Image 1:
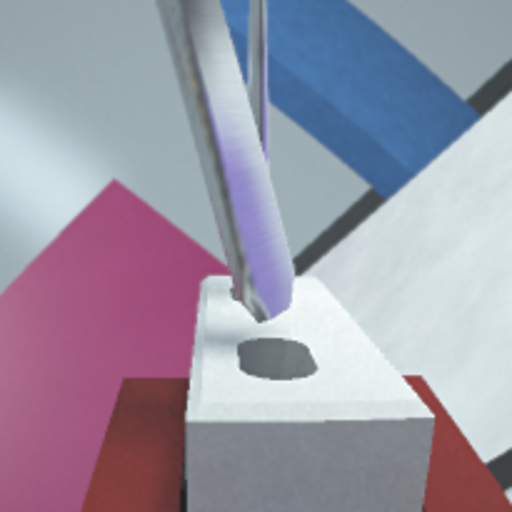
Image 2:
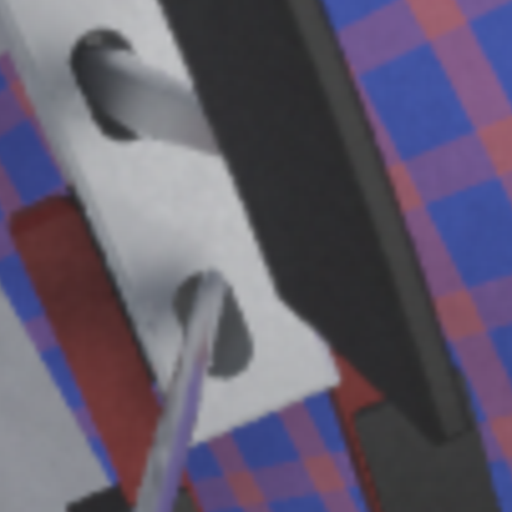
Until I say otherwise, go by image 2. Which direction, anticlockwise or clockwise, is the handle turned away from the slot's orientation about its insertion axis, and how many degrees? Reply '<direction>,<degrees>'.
clockwise,35.6

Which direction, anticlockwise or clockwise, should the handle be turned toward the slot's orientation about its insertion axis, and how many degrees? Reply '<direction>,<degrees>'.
anticlockwise,35.6

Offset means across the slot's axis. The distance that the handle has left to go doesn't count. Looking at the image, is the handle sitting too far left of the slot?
Yes

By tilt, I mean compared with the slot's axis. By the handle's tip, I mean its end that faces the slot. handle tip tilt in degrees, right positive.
14.7

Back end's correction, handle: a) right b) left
a

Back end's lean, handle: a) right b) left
b

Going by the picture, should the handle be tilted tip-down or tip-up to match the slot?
tip-down

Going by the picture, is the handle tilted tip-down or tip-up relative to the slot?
tip-up

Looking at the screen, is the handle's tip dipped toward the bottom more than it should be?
No

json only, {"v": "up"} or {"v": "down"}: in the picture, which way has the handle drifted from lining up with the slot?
{"v": "up"}

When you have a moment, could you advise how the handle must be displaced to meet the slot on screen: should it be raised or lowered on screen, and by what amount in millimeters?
Lowered, 5 mm

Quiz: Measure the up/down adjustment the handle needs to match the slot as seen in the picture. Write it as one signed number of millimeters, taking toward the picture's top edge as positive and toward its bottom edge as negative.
-5 mm
